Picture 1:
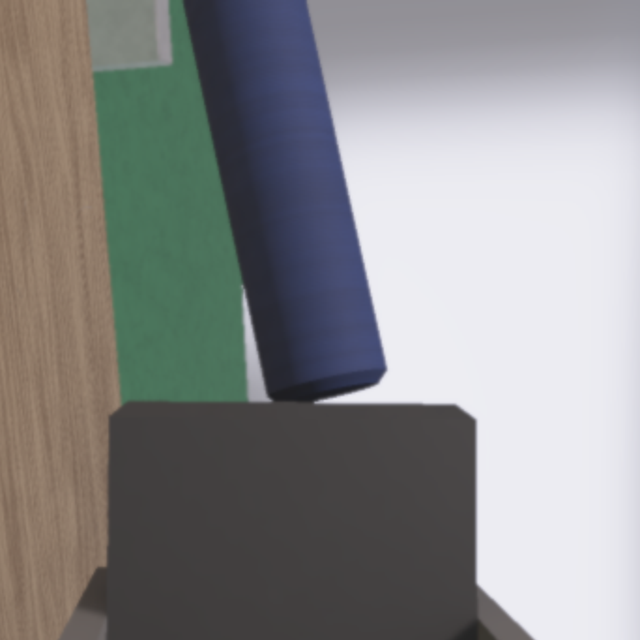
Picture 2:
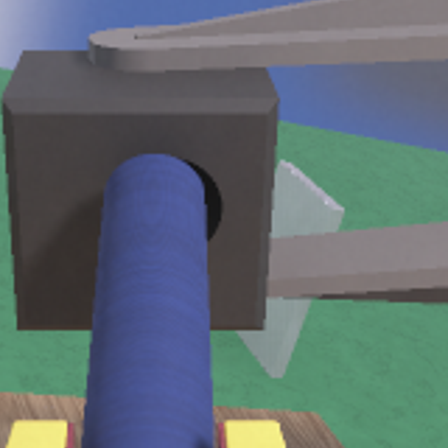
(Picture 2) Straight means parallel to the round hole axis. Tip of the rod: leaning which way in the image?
Right
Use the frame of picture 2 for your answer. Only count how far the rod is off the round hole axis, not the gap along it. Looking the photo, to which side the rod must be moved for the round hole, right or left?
Right
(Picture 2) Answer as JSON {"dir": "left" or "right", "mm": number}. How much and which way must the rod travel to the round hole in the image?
{"dir": "right", "mm": 2.4}
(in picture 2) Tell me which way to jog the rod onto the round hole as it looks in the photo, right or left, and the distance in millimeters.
Right, 2.4 millimeters
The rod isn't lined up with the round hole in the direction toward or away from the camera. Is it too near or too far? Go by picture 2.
Too near
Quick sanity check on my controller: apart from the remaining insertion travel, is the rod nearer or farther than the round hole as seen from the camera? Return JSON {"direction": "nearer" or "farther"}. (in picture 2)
{"direction": "nearer"}
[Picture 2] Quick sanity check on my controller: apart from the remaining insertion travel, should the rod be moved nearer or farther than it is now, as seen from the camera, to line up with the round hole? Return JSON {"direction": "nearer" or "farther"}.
{"direction": "farther"}
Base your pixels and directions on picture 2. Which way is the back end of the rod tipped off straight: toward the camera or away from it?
The back end is tipped away from the camera.
